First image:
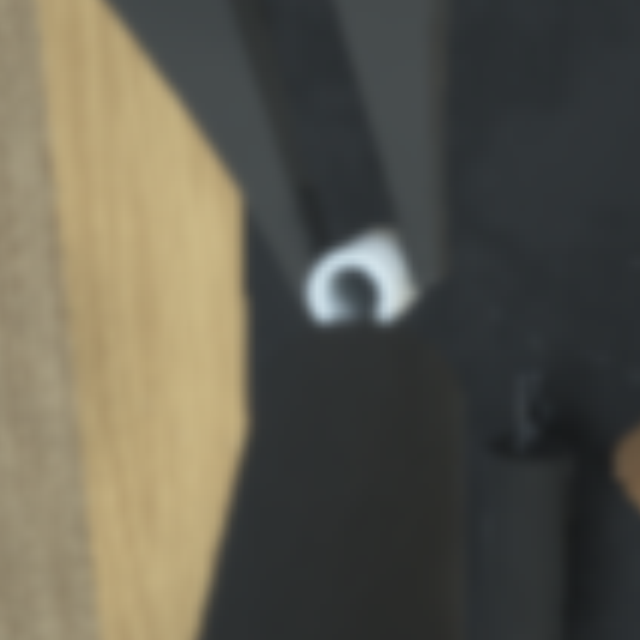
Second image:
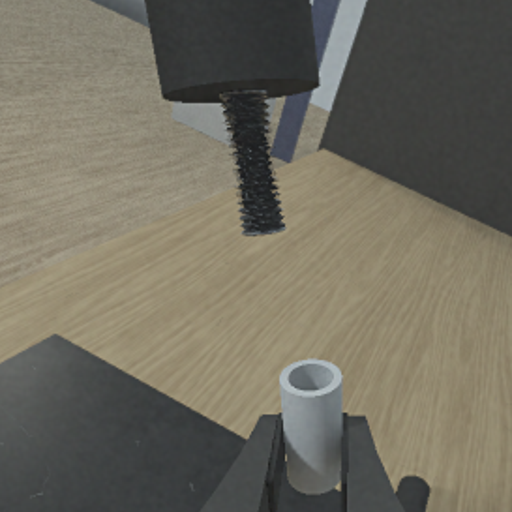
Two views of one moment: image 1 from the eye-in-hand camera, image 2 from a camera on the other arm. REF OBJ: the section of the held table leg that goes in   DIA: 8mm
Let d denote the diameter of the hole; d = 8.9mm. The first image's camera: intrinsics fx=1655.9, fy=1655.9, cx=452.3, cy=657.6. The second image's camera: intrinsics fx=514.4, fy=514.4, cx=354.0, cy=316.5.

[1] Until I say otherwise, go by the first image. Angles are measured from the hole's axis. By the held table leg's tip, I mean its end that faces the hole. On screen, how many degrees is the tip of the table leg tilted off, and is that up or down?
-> 10°, up
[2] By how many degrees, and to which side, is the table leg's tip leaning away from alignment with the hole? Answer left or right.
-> 9 degrees, left
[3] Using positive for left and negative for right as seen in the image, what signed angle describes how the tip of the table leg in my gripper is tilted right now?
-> 9°
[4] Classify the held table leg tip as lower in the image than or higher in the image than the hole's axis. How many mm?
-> Lower, 1.7 mm
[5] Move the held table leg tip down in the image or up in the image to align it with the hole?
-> Up
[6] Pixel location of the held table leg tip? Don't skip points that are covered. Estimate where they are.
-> (367, 346)
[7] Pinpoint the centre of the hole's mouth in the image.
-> (352, 295)
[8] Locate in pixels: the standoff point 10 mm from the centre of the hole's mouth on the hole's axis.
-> (336, 307)
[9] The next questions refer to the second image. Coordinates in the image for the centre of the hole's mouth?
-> (310, 377)
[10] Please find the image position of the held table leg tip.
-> (264, 232)
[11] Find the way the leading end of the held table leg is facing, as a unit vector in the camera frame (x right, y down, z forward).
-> [0.10, 0.95, 0.30]
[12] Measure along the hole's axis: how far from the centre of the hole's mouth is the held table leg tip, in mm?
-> 28.1 mm
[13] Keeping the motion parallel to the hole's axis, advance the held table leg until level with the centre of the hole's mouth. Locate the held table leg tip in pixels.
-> (275, 365)
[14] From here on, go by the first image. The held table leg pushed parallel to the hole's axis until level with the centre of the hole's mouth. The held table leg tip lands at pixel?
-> (408, 309)
